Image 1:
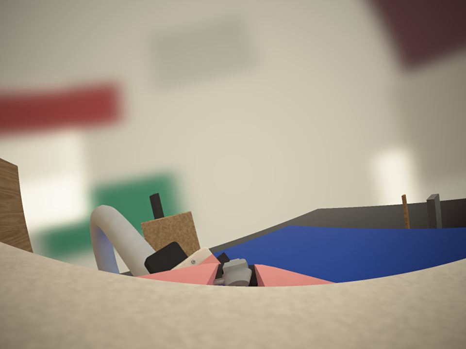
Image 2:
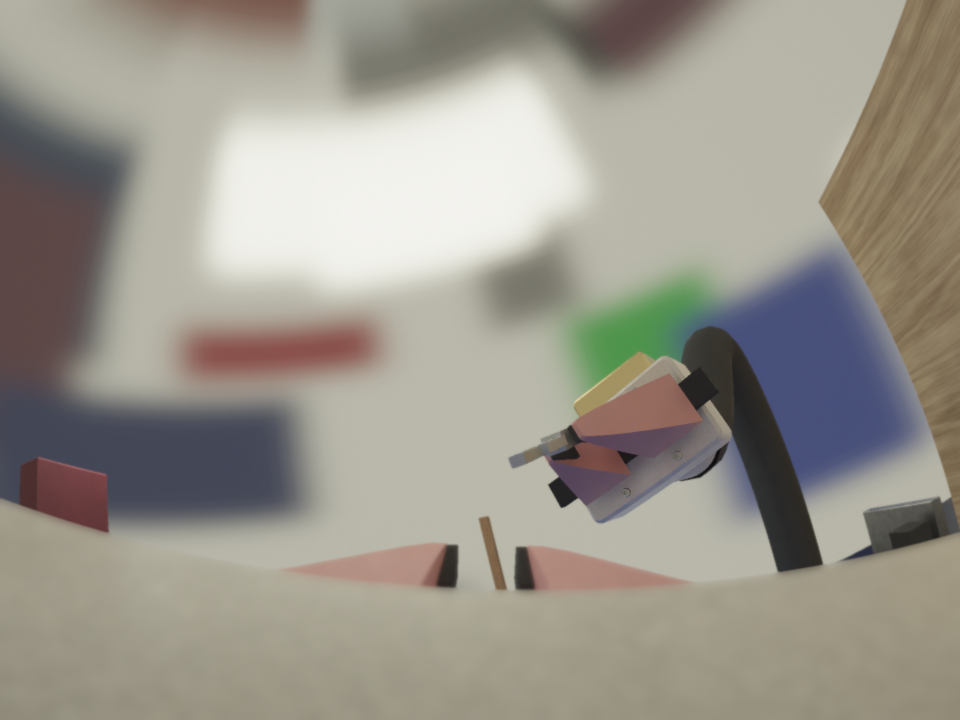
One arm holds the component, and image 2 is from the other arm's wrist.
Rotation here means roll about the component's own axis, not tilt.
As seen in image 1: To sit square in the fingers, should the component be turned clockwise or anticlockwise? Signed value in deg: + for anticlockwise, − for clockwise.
-15

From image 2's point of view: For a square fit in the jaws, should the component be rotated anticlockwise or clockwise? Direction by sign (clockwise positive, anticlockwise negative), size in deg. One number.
-15
